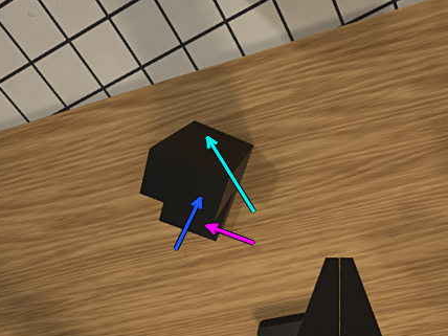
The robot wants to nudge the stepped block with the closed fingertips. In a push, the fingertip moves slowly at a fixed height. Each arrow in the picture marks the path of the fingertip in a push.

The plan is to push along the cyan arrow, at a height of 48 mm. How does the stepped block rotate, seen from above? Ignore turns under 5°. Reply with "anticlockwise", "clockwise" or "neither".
anticlockwise

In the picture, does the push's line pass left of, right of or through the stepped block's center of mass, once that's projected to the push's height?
Right of it

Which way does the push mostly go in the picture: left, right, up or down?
up

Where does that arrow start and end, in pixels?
From (253, 210) to (207, 137)
